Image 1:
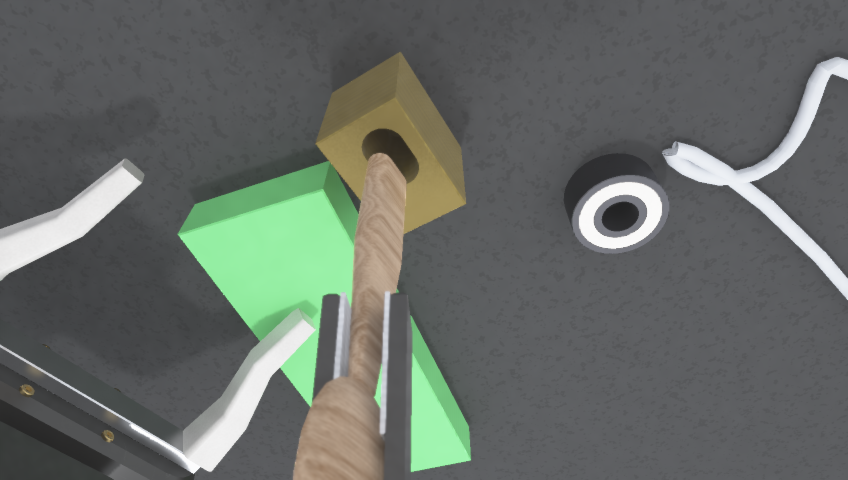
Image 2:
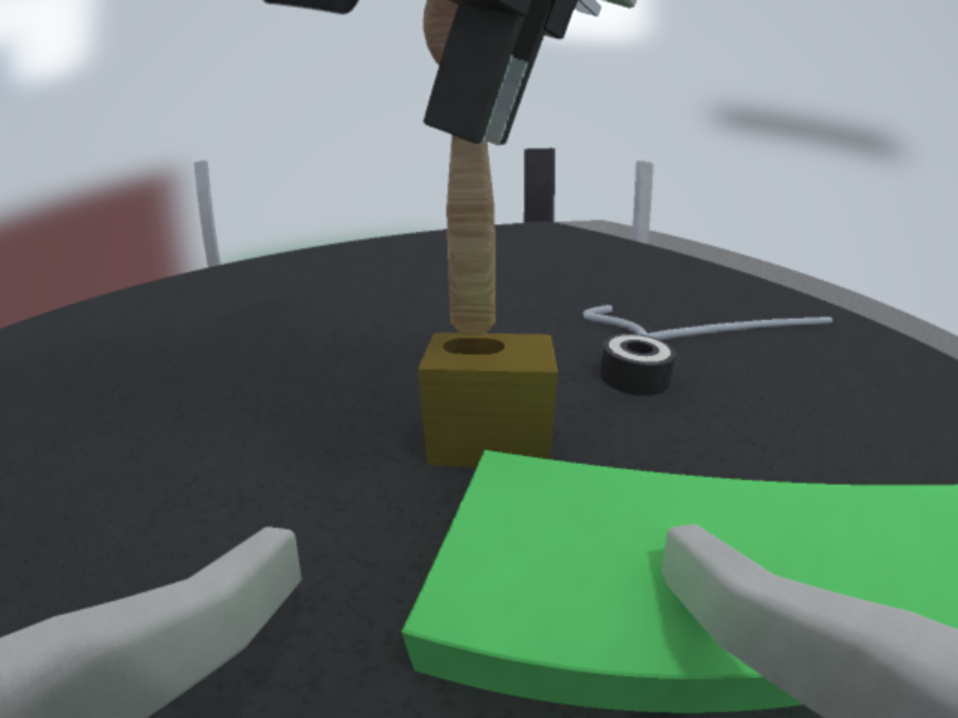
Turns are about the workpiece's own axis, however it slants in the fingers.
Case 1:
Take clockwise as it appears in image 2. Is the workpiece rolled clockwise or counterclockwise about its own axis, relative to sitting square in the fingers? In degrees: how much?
29.4 degrees counterclockwise
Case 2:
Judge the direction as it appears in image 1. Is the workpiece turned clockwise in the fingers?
No
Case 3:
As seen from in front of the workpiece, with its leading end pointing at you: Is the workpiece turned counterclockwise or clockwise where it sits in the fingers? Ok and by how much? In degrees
29.4 degrees clockwise
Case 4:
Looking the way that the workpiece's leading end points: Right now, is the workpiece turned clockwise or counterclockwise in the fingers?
Counterclockwise
